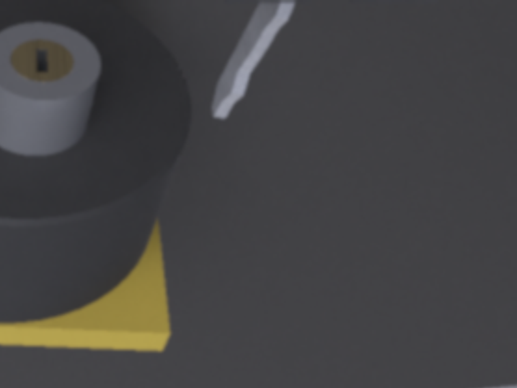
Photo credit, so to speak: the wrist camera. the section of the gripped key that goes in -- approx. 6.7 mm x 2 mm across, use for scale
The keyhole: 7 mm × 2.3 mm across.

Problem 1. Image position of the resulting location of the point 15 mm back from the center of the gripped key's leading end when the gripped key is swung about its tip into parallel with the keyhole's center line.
(252, 27)

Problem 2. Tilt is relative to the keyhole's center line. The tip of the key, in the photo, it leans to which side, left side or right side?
left

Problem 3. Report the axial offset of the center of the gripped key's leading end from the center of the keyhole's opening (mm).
15 mm

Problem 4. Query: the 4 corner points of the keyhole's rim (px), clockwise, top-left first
(35, 48), (47, 49), (48, 72), (36, 72)

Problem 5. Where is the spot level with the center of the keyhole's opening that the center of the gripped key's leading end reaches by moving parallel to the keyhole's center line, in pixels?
(190, 184)

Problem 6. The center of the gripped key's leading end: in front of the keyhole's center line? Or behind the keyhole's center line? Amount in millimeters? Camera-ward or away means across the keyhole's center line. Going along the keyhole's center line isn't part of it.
In front, 25 mm

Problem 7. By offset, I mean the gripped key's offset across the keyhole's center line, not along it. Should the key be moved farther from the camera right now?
Yes

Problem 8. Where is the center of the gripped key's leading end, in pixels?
(218, 113)
